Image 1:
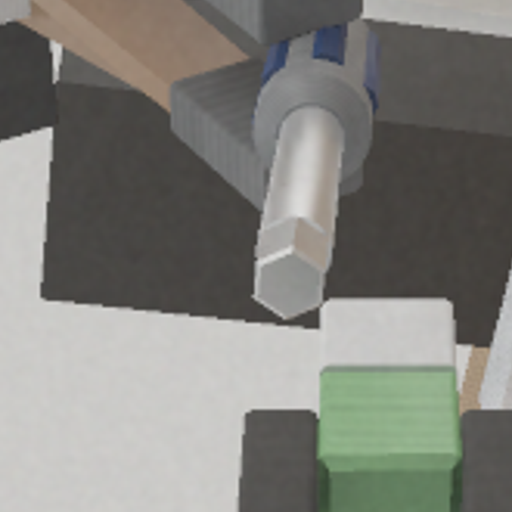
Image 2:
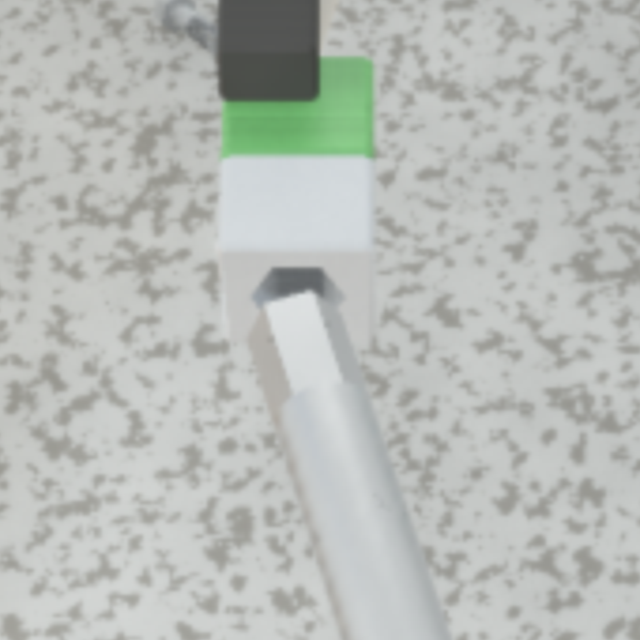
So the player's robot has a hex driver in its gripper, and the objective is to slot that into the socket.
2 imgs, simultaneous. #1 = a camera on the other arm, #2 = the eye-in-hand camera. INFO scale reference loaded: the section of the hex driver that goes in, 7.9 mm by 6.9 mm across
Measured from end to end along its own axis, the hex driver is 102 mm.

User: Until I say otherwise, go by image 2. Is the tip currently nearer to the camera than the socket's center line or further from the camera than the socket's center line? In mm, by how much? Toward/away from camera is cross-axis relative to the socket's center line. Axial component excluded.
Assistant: 9.6 mm nearer
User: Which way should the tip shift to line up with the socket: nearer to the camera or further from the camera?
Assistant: further
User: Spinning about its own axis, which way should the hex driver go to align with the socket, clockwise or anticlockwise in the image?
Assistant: It should go clockwise.
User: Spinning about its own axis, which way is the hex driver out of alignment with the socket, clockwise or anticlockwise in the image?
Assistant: It's out anticlockwise.
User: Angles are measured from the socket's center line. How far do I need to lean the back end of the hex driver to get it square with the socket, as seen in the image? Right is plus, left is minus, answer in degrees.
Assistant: -15°
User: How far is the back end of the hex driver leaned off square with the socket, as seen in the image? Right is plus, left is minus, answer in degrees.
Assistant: 15°
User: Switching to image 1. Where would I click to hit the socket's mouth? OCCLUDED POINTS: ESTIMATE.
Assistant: (387, 355)
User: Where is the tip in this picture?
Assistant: (289, 284)
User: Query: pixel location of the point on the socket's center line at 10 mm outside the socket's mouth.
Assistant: (385, 295)
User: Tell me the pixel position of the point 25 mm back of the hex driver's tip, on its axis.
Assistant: (300, 208)
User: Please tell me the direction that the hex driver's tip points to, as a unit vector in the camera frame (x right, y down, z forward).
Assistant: [0.00, 0.35, -0.94]
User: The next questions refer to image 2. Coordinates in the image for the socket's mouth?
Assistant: (297, 297)
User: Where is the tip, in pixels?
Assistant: (292, 321)
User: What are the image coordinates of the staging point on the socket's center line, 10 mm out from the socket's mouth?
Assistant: (296, 386)
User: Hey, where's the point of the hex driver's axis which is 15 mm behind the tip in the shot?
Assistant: (339, 465)
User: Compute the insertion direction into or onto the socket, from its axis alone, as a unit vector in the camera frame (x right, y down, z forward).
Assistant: [-0.01, -0.86, 0.50]
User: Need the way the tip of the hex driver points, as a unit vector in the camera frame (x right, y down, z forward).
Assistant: [-0.27, -0.84, 0.47]
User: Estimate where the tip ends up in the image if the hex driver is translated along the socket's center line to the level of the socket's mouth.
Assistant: (294, 215)
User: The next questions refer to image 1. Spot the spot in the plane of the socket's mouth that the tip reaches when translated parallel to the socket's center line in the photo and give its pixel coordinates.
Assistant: (285, 355)
